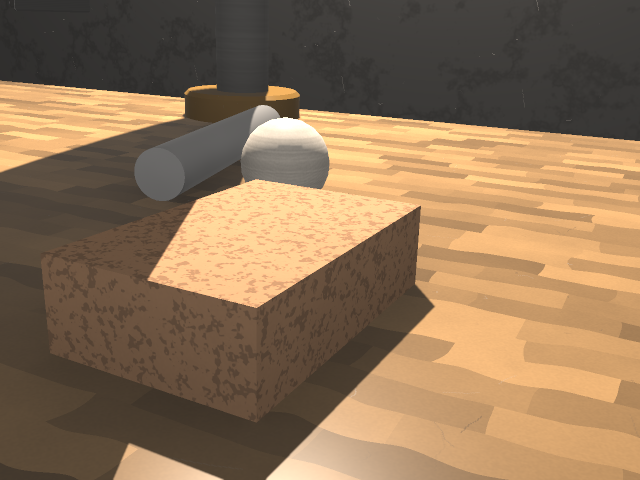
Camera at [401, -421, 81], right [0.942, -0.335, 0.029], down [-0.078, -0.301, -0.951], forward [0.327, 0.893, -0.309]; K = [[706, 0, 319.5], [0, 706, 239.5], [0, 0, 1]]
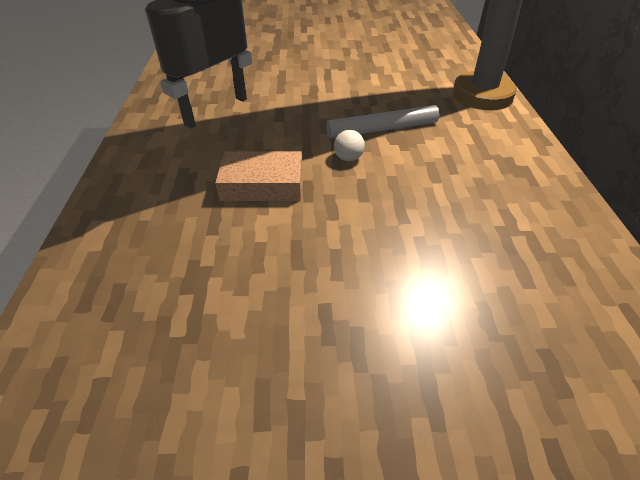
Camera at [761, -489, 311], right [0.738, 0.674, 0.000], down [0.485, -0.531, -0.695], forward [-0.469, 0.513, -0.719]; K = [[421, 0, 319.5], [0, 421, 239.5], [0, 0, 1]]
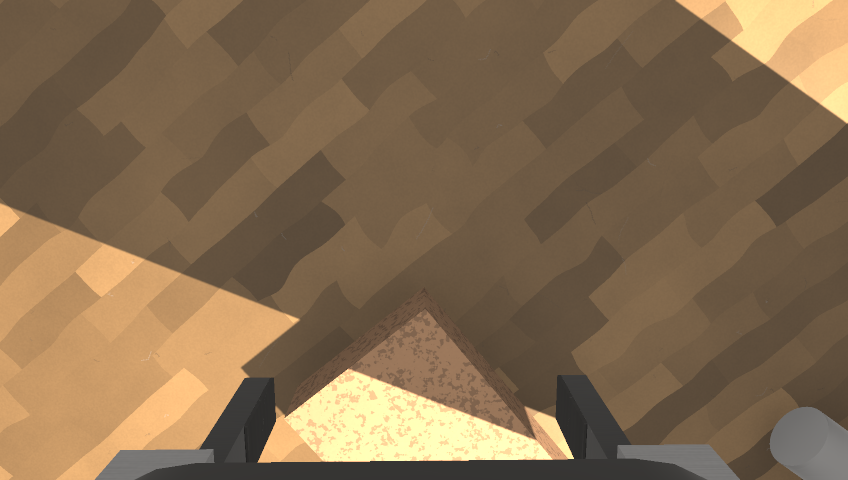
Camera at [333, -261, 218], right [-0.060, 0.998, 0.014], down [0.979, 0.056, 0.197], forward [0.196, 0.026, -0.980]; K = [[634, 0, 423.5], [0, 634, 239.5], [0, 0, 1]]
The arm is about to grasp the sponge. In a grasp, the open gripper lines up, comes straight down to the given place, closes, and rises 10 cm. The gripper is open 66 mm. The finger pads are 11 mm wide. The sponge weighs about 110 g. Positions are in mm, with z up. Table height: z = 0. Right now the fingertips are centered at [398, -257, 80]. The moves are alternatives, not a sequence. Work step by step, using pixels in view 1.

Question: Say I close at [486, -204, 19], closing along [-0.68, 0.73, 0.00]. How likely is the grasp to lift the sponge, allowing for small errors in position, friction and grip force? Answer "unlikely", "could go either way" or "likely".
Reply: Open fingertips: [253, 189] and [427, 217]
Their height above the table: 19 mm
Way in: clear.
Between the pads: nothing. They close 5 mm to the side of it.
Answer: unlikely

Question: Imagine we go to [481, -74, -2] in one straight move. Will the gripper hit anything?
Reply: Path of the gripper's tip: [41, 9] to [234, 178]
Height above the table: 80 mm to -2 mm
After 149 mm, a finger hits the solid steel rod at [180, 139].
Answer: Yes.

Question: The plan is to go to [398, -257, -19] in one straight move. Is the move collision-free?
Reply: Path of the gripper's tip: [41, 9] to [77, 422]
Height above the table: 80 mm to -19 mm
After 80 mm, a finger hits the table at [41, 307].
Answer: No.

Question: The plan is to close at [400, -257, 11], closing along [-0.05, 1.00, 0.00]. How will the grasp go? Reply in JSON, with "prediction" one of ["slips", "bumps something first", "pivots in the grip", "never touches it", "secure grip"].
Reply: Open fingertips: [66, 266] and [87, 377]
Their height above the table: 11 mm
Way in: clear.
The fingers overlap it by 15 mm from their tips.
They meet a corner or a slope.
That's too steep for friction to hold.
Answer: {"prediction": "slips"}

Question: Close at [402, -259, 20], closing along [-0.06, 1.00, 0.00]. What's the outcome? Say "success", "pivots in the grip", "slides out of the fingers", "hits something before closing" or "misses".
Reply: Open fingertips: [69, 236] and [98, 337]
Their height above the table: 20 mm
Way in: clear.
The fingers overlap it by 5 mm from their tips.
They meet a corner or a slope.
That's too steep for friction to hold.
Answer: slides out of the fingers
